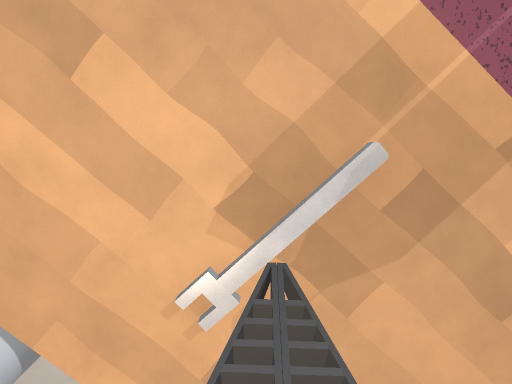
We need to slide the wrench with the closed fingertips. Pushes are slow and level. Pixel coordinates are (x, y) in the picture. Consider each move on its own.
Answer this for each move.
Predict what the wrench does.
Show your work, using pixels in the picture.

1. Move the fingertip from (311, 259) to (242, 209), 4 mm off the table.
Center of mass: (272, 243)
Looking along the push, its line passes 7 mm right of the center of mass.
Pushing on the right turns it counterclockwise.
Answer: It slides, and turns counterclockwise by about 30° (seen from above).

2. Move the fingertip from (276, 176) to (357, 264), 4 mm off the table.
Center of mass: (272, 243)
Looking along the push, its line passes 34 mm left of the center of mass.
Pushing on the left turns it clockwise.
Answer: It slides, and turns clockwise by about 40° (seen from above).

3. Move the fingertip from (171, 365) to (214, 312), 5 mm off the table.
Center of mass: (272, 243)
The line of the push goes through the center of mass.
That leaves almost no lever to turn it.
Answer: It slides along with almost no turn.
